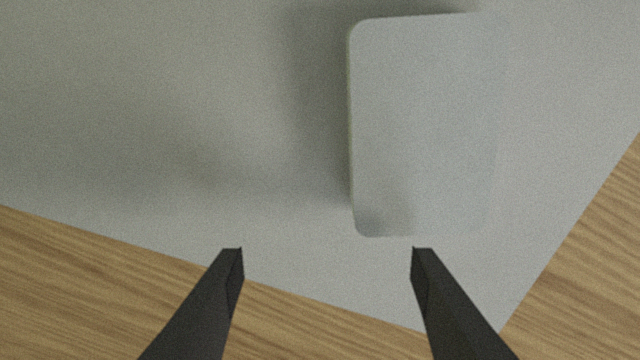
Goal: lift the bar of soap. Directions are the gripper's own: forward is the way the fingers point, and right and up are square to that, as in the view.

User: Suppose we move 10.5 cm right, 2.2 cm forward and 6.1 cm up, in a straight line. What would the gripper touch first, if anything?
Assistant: The bar of soap

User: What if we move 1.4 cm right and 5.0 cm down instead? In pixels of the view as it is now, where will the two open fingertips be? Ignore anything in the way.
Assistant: (282, 353) and (432, 354)

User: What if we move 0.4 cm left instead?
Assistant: (233, 262) and (400, 262)

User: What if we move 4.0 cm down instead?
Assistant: (251, 337) and (403, 337)
